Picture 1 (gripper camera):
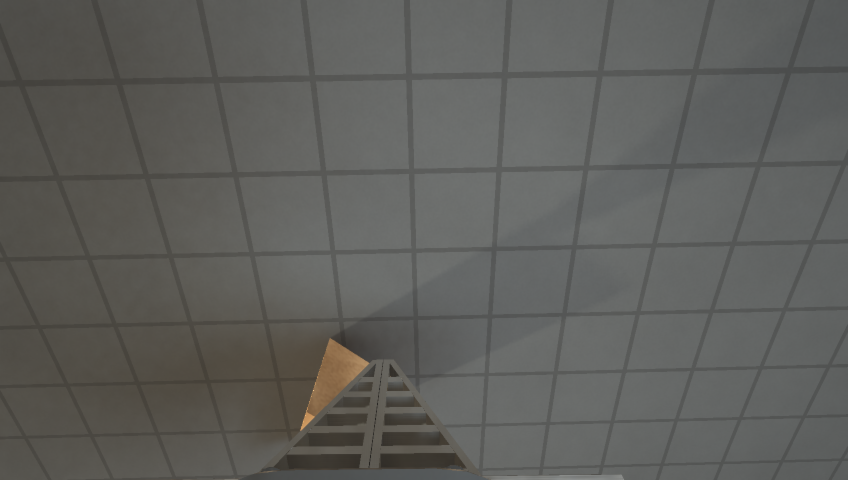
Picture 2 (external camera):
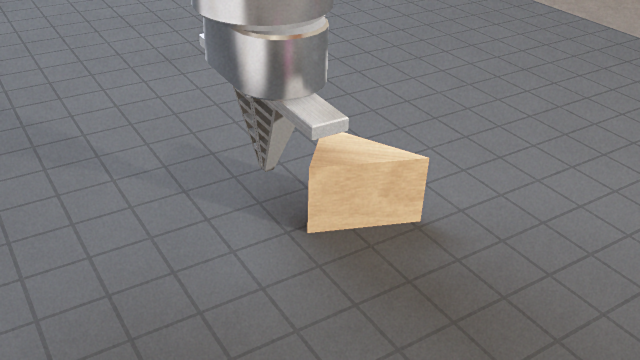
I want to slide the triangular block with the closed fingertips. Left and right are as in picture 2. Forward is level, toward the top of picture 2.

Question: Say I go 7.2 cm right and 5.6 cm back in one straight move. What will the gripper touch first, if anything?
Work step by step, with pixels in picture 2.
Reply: Path of the gripper's tip: (266, 167) to (441, 247)
Height above the table: 2.6 cm to 2.6 cm
After 1.8 cm, a finger hits the triangular block at (309, 168).
Answer: The triangular block
